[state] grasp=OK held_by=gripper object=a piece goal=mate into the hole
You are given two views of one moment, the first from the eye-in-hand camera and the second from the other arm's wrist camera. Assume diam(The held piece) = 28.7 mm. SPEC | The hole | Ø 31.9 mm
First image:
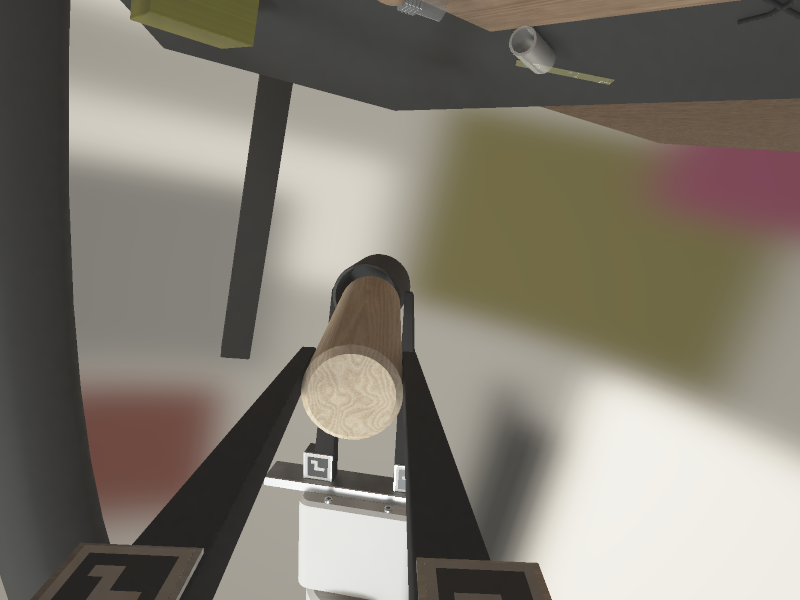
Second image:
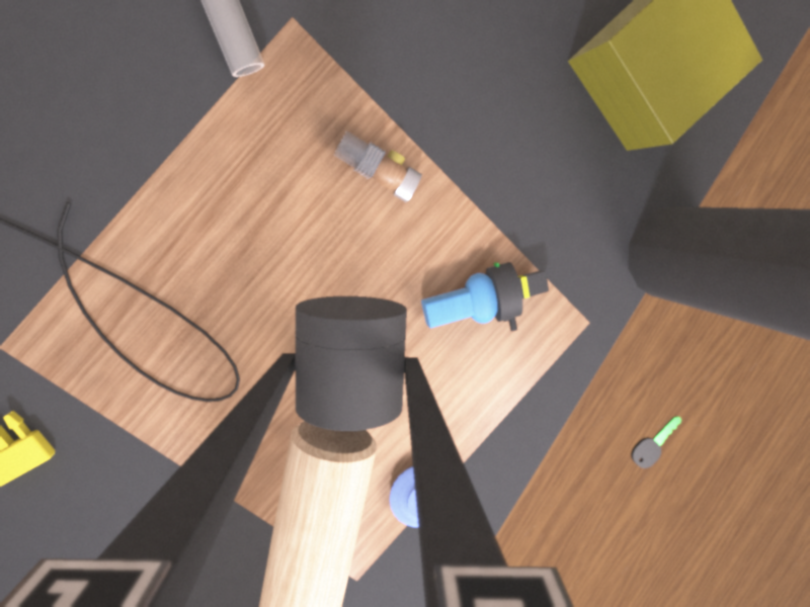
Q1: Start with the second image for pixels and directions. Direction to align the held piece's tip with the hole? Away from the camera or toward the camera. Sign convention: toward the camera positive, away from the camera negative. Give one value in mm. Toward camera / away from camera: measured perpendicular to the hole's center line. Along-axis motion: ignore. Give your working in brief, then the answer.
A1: The second image: leading end at (335, 433), hole at (349, 407)
The first image: leading end at (370, 304), hole at (366, 297)
Let g be the gap along the axis, d the offset away from the second image's camera, and s the offset to the right in the second image
s ≈ -4.4 mm
In the second image it looks 8.6 mm out along the axis: 0.92 g - 0.4 d - 0.01 s = 8.6
In the first image it looks 3.8 mm across the axis (down is positive): -0.62 d - 0.79 s = 3.8
Solving: g = 9.1 mm, d = -0.5 mm
=> -0.5
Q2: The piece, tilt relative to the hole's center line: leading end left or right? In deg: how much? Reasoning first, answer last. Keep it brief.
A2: Leading end at (335, 433)
50 mm back along its center line: (309, 563)
If it were straight, that would be at (333, 565)
The difference has a component of 24.3 px left
At about 2.88 px/mm, that's 24.3 / 2.88 = 8.4 mm
Its back end leans asin(8.4 / 50) = 10° that way, so its leading end points right
=> Right, 10 degrees
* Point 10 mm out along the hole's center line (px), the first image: (361, 302)
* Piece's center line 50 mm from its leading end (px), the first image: (364, 335)
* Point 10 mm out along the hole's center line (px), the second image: (348, 435)
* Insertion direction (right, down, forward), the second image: [0.04, -0.98, -0.20]
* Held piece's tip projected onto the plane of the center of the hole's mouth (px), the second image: (336, 408)
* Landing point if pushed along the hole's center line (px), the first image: (374, 300)
